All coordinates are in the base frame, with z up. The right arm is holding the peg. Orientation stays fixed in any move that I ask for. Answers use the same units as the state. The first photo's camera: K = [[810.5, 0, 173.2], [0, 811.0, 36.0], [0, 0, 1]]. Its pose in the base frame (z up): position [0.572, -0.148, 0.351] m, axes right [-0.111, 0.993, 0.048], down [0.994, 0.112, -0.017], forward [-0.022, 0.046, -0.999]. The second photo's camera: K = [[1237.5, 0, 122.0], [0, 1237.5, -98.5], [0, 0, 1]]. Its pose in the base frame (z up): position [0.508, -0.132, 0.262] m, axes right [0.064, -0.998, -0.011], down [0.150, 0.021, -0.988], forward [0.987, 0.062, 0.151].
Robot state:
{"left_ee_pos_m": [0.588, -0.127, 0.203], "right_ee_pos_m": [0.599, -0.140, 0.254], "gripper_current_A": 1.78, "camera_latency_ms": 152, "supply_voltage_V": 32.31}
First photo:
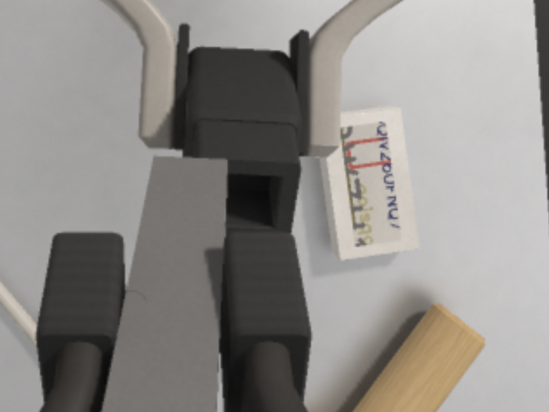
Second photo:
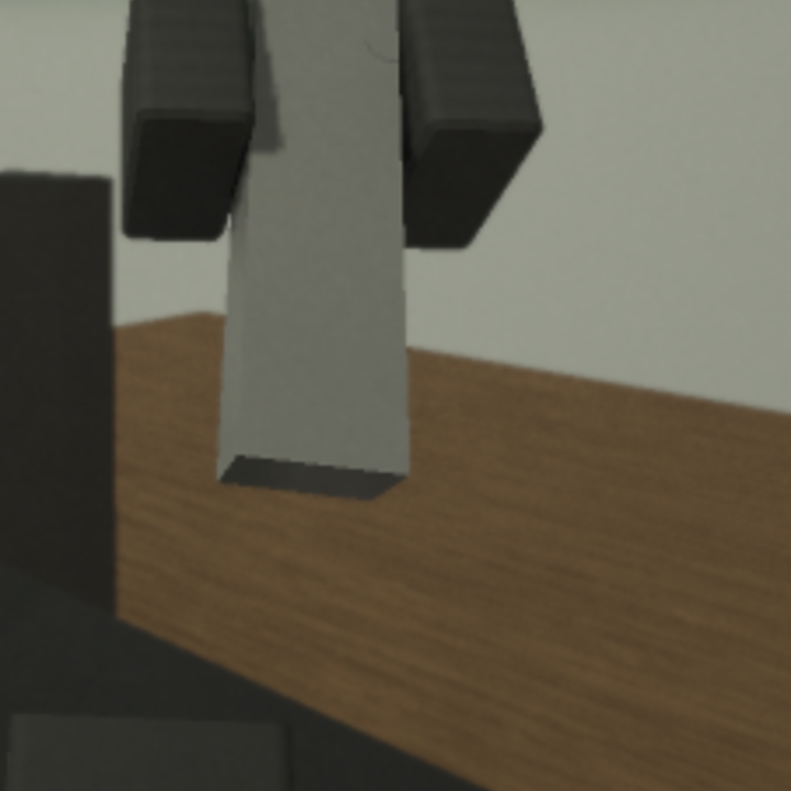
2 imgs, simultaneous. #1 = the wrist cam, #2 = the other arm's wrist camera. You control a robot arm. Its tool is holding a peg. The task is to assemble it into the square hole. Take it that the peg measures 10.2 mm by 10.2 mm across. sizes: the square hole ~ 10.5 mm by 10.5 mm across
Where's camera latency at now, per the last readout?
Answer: 152 ms
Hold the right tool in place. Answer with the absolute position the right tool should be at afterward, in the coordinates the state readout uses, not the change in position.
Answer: [0.599, -0.140, 0.254]
